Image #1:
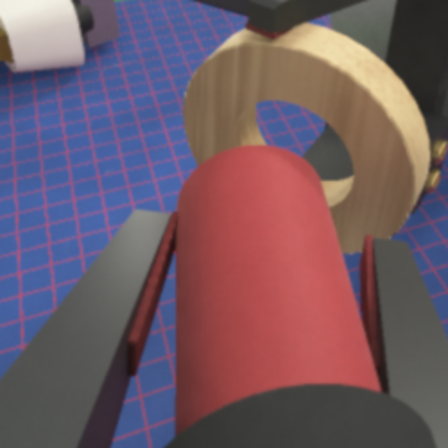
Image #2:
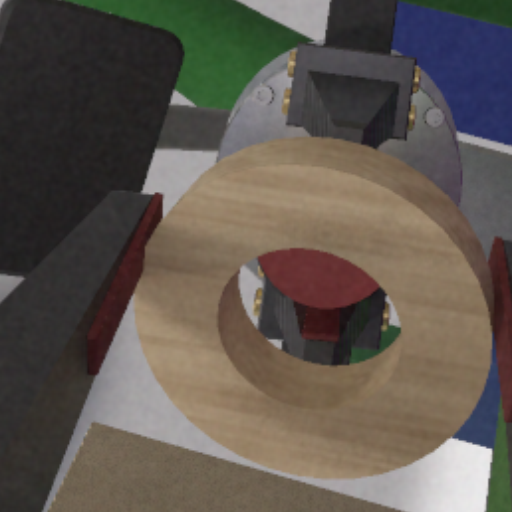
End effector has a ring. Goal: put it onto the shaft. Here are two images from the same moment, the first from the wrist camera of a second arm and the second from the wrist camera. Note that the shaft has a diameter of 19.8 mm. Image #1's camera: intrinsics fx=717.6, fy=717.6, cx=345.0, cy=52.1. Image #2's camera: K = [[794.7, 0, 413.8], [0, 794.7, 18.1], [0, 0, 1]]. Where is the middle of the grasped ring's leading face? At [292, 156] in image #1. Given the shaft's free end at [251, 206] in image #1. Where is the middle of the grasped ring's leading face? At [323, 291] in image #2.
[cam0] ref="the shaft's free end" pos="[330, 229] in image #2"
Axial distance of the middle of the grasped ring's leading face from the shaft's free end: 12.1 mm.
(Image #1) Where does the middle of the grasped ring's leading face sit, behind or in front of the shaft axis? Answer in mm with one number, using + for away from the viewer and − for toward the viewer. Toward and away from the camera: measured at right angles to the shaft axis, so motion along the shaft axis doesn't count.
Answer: 2.1
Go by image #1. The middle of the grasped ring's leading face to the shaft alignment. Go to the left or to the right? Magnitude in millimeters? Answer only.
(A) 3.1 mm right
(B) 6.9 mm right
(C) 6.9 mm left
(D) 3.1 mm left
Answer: C
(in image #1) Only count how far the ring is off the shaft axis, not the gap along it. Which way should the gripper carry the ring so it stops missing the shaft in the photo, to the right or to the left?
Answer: It should carry it to the left.
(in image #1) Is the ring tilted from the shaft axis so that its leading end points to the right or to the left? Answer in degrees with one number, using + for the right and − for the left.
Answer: -35
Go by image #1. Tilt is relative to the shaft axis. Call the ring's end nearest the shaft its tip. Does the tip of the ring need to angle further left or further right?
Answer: Further right
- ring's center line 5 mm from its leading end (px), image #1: [306, 137]
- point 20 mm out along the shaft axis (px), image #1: [240, 126]
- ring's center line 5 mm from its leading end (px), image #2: [313, 319]
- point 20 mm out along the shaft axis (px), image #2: [330, 225]
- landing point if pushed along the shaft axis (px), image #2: [324, 286]
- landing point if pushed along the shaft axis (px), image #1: [304, 207]
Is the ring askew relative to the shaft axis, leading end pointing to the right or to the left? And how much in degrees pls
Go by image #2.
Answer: 12° right
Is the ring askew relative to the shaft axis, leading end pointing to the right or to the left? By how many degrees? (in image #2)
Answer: 12° right
